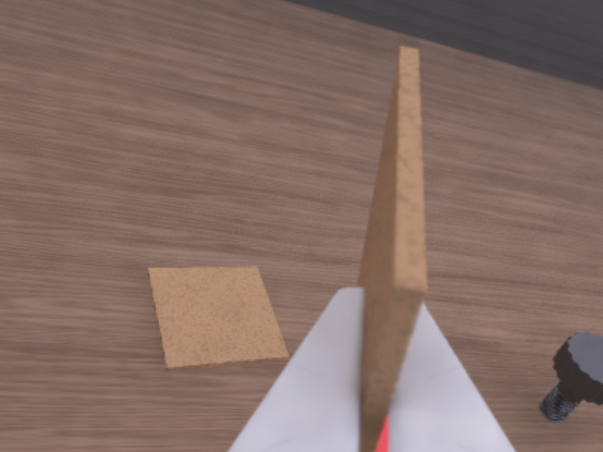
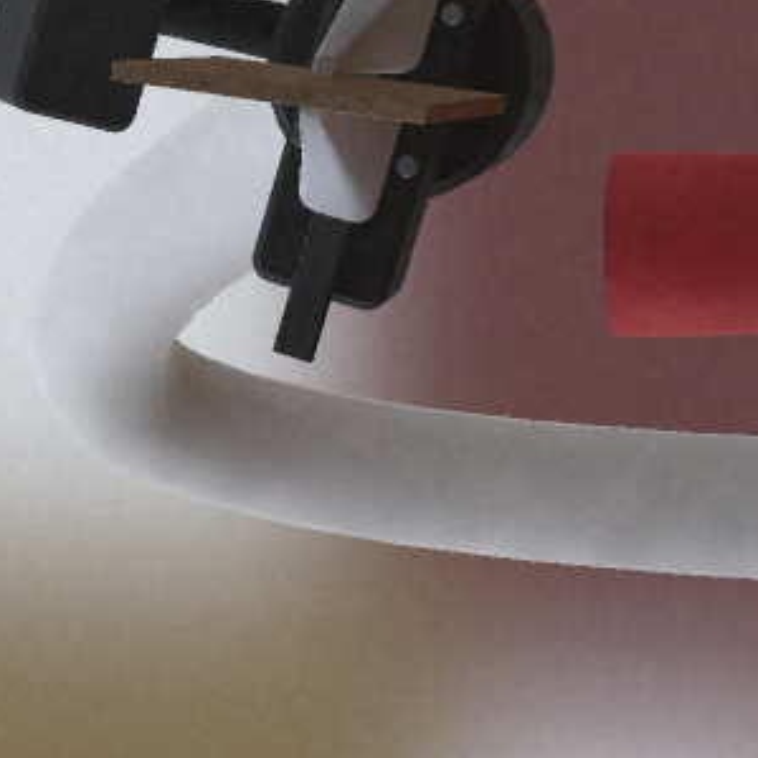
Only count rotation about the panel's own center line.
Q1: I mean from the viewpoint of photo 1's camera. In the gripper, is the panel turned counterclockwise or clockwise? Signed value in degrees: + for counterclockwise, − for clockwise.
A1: -8
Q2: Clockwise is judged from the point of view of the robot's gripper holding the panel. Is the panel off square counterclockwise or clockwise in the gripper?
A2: clockwise
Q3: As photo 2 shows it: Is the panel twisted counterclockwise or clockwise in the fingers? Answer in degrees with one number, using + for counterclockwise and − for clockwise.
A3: +8
